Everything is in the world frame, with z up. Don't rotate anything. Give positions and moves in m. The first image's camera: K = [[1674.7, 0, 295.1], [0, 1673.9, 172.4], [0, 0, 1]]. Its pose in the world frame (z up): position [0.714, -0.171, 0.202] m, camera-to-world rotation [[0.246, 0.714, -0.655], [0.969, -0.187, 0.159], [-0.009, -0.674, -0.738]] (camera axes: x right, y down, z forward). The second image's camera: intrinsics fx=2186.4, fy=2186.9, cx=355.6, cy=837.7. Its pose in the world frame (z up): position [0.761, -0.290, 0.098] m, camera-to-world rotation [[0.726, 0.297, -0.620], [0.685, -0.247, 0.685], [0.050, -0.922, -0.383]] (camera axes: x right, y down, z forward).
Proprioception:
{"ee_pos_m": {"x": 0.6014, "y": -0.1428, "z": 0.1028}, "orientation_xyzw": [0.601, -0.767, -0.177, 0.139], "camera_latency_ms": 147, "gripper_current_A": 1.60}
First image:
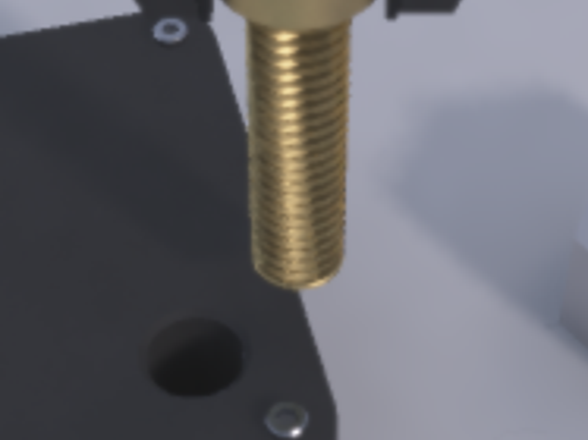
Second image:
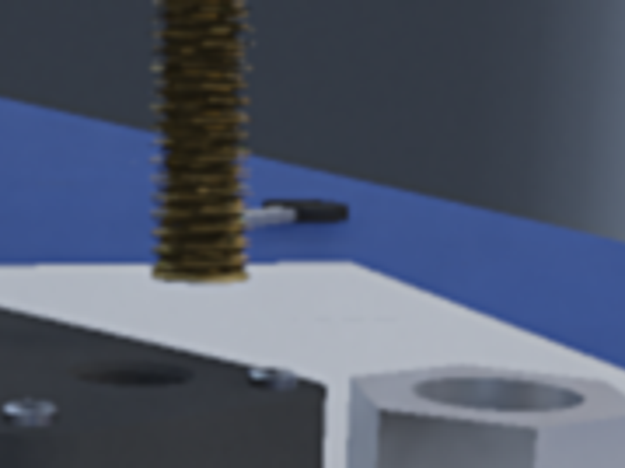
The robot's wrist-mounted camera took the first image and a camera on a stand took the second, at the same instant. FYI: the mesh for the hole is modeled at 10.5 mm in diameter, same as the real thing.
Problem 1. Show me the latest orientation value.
[0.601, -0.767, -0.177, 0.139]

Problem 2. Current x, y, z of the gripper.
{"x": 0.6014, "y": -0.1428, "z": 0.1028}

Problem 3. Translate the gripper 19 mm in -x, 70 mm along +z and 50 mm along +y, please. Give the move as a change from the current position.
{"x": -0.0190, "y": 0.0500, "z": 0.0700}
